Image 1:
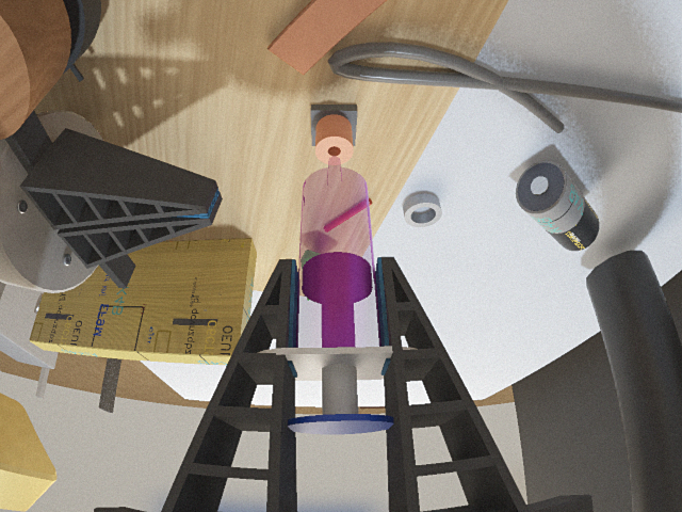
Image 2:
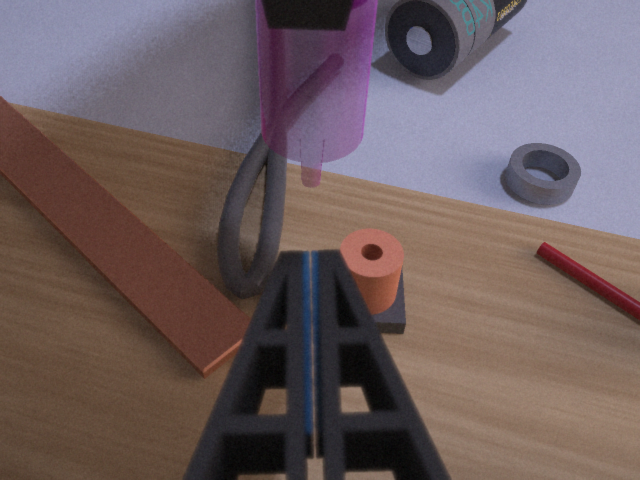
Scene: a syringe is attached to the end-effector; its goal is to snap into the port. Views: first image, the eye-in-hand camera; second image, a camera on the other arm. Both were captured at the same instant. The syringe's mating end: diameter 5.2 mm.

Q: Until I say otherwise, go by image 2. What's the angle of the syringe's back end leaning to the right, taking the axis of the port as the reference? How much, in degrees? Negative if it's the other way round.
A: 0
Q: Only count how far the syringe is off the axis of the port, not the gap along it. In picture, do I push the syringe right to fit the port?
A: Yes
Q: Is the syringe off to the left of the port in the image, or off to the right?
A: It's off to the left.
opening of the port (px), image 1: (334,151)
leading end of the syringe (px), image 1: (334,160)
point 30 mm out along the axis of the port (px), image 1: (335,202)
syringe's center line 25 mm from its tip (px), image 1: (335,213)
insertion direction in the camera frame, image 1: [-0.03, -0.83, 0.55]
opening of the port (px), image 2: (371,252)
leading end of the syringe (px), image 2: (310,181)
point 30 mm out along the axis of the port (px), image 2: (384,163)
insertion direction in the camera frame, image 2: [-0.03, 0.66, 0.75]
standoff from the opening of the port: 24 mm
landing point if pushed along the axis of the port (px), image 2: (308,250)
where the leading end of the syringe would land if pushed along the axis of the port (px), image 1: (333,121)
